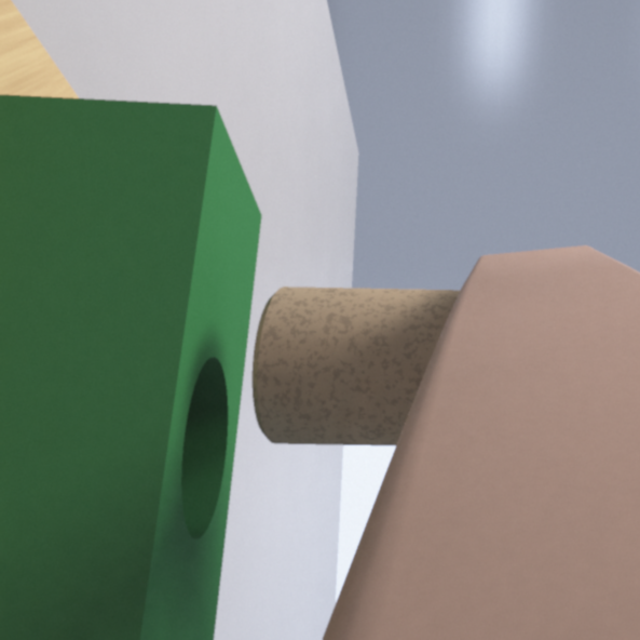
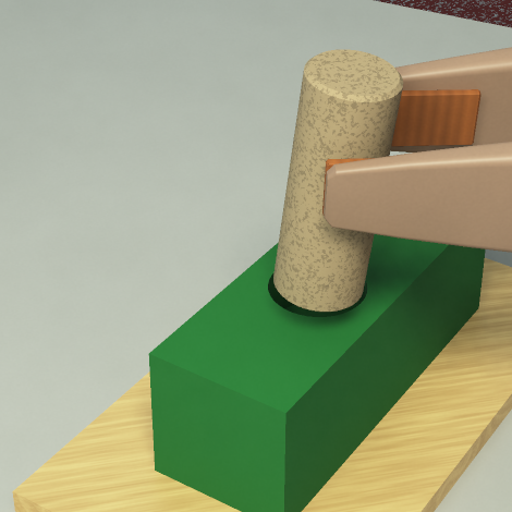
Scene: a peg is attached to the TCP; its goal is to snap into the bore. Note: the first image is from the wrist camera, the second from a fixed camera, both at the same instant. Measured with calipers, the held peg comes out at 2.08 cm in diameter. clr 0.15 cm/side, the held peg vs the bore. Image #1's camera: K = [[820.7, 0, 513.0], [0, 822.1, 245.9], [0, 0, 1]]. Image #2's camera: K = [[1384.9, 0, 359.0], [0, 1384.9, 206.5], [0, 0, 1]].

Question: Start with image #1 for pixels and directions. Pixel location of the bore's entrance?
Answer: (207, 445)

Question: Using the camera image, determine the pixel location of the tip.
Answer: (274, 364)

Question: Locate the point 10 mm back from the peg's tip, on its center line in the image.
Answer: (348, 365)

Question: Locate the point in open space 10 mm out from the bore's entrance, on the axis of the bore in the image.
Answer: (282, 446)

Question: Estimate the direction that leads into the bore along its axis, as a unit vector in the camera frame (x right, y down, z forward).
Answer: [-0.99, -0.03, -0.11]

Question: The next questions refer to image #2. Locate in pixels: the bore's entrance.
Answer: (317, 286)

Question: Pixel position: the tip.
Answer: (318, 285)

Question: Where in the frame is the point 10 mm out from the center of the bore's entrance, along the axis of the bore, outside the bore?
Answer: (318, 252)

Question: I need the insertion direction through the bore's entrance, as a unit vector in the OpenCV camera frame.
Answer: [-0.04, 0.84, 0.54]

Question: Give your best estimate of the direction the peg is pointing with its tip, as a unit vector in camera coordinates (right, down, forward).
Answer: [-0.15, 0.81, 0.56]

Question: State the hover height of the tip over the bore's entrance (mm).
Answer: 9

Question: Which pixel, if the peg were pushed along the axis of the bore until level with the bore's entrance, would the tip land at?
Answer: (317, 316)

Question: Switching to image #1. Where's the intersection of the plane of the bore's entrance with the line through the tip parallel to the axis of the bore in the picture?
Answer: (206, 362)

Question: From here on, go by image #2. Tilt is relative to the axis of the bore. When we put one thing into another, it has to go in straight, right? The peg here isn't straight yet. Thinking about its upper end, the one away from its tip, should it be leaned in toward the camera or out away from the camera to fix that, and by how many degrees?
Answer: Out away from the camera, 1.7 degrees.

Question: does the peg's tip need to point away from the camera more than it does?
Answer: no

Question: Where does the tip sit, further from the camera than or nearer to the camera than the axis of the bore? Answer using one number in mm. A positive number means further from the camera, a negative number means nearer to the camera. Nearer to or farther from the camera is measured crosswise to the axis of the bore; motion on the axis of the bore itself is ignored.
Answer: -12

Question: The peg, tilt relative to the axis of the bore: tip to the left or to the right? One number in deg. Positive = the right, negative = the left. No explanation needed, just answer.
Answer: -6.2

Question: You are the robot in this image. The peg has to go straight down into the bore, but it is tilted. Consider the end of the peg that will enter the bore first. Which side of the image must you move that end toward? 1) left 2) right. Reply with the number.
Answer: 2
